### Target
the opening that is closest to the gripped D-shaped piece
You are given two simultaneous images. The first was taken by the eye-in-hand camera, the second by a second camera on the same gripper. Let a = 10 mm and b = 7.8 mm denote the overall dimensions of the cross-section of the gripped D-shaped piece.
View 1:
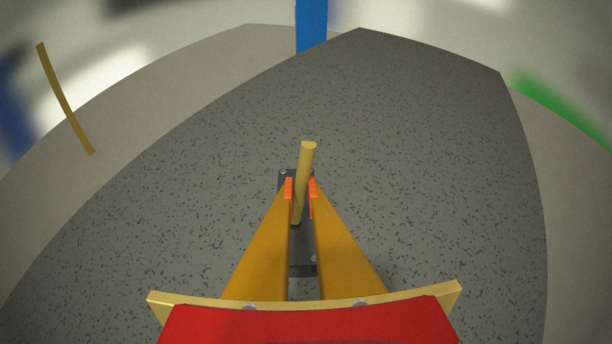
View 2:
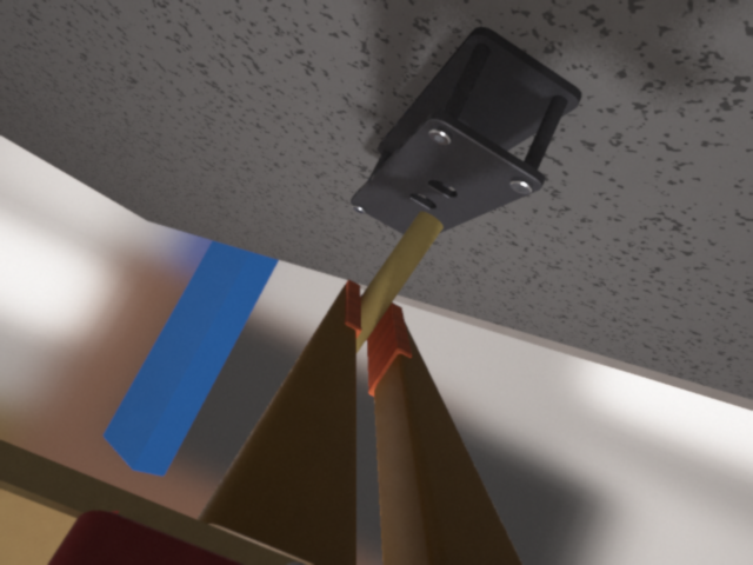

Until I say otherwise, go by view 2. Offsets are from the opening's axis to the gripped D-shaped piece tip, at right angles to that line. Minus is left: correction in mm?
-1.2 mm
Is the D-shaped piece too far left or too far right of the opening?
right
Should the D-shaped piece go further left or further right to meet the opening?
left
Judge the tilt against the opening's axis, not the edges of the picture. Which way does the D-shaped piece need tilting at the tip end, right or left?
Left
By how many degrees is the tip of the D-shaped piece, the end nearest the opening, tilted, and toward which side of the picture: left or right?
9° to the right
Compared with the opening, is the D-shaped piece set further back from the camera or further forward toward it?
Further forward
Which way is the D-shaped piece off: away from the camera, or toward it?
toward
